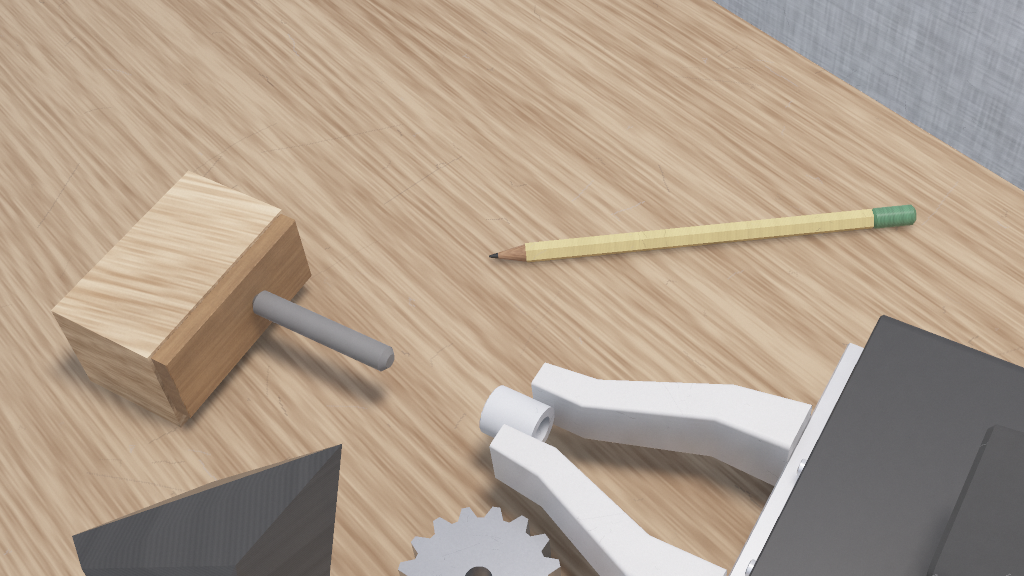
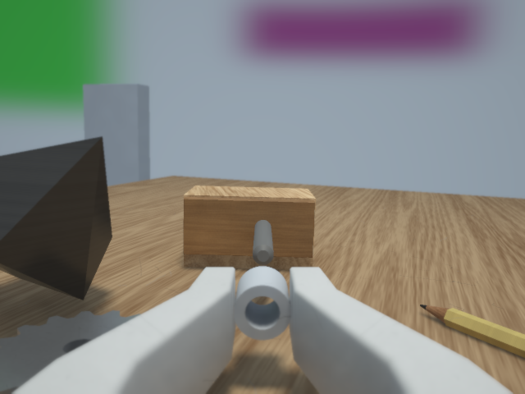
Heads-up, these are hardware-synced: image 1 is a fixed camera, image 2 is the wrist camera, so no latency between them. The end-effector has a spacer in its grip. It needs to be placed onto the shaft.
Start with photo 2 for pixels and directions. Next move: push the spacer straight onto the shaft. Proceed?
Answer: Yes. It's lined up and straight, so slide it straight on.
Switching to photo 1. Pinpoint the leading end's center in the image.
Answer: (492, 408)
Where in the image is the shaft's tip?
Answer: (390, 361)
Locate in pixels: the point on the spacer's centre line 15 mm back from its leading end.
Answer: (535, 428)
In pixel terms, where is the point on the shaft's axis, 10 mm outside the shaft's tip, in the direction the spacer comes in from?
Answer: (417, 373)
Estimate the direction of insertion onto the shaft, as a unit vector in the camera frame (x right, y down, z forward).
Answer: [-0.86, -0.35, 0.37]
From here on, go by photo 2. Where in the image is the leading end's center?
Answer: (262, 290)
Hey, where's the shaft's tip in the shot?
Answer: (263, 256)
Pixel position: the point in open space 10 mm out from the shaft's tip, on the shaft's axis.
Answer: (263, 263)
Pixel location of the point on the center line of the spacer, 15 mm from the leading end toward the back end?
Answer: (262, 309)
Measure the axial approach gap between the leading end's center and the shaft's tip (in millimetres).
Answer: 37.3 mm
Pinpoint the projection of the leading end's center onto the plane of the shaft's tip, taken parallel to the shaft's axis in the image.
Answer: (262, 256)
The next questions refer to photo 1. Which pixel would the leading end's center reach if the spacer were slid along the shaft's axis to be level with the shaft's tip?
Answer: (390, 362)
